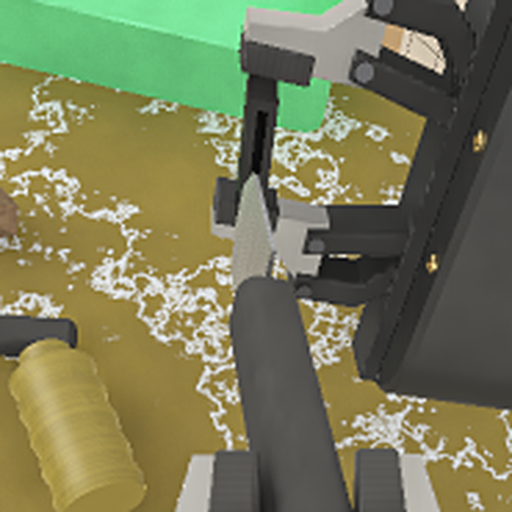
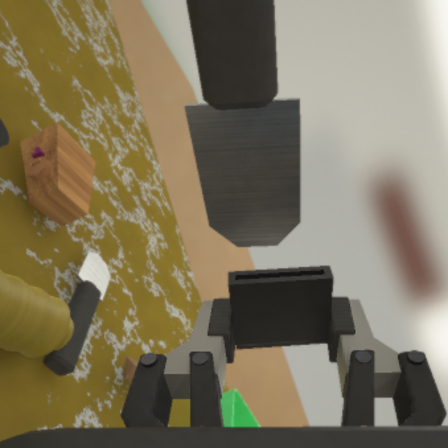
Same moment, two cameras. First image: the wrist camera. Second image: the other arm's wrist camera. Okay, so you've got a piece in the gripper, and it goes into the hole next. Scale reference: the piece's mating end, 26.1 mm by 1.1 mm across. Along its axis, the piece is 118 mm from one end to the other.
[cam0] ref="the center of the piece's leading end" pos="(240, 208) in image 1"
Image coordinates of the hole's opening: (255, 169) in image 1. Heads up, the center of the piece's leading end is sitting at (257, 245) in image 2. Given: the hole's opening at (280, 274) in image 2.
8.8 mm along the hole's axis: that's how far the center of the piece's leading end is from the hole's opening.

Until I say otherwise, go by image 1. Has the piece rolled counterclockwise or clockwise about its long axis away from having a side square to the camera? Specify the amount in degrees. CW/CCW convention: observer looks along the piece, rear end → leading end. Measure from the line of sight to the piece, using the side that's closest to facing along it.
Clockwise, 22°

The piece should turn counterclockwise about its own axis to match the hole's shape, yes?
Yes

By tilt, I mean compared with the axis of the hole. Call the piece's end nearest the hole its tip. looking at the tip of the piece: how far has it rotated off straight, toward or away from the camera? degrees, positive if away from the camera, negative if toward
-3°

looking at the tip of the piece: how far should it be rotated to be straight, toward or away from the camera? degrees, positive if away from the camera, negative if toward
+3°

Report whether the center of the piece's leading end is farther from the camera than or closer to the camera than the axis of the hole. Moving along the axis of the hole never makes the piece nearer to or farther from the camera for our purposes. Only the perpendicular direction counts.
Farther

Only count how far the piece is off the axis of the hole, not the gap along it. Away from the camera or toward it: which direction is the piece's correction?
Toward the camera.

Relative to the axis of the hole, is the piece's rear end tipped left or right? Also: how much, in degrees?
Right, 7°

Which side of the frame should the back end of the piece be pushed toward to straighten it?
Left
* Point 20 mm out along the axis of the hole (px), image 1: (256, 206)
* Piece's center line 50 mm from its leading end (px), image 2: (236, 49)
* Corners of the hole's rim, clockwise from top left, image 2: (235, 275), (323, 269), (325, 274), (235, 280)
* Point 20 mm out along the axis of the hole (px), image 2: (279, 214)
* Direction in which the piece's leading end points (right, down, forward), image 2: [0.06, 0.67, 0.74]
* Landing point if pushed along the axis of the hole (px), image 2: (258, 270)
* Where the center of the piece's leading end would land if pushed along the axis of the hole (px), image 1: (240, 192)

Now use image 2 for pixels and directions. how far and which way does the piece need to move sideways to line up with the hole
6.6 mm right

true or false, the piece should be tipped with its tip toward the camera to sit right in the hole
true

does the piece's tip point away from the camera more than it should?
yes
